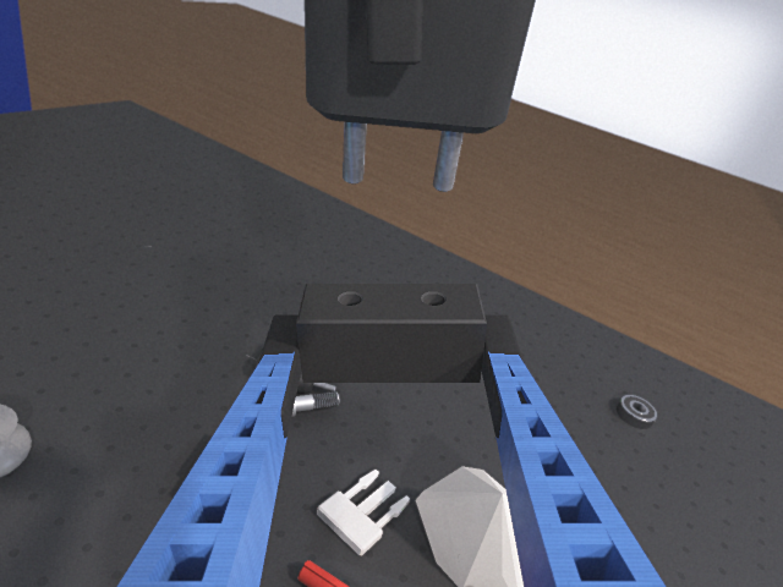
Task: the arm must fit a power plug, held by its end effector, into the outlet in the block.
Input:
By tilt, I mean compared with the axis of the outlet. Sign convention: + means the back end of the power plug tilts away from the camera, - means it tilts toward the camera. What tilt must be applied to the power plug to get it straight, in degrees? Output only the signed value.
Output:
+12

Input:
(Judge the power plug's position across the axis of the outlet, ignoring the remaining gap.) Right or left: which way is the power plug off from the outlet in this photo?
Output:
It's off to the right.

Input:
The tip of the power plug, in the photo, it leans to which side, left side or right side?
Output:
left

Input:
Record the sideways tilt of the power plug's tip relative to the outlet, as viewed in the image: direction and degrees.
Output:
Left, 5°

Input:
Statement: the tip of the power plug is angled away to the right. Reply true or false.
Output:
false

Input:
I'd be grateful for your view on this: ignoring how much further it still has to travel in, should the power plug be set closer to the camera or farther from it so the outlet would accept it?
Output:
closer

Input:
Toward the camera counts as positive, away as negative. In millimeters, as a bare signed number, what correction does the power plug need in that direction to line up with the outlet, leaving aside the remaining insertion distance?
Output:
5

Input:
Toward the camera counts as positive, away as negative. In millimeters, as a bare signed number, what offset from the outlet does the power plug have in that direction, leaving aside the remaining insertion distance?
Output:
-5
